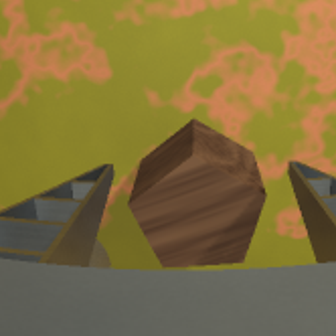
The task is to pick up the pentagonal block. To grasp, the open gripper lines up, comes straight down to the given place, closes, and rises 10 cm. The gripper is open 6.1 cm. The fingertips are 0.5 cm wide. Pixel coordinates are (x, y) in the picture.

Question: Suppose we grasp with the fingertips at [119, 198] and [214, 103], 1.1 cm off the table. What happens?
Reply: It's held firmly, and lifts cleanly.
